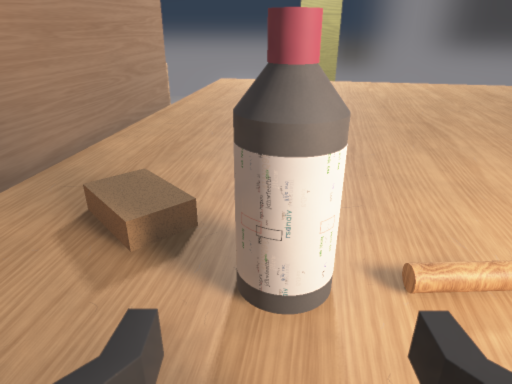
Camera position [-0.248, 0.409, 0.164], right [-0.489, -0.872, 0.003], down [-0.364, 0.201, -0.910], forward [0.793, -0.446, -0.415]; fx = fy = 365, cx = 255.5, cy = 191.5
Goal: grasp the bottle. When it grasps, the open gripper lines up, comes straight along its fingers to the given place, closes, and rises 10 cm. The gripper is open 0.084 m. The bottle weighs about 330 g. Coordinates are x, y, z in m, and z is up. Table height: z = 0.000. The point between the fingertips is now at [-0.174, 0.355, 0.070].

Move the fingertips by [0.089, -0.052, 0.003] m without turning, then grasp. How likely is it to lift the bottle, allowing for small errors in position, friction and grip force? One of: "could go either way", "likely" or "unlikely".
could go either way
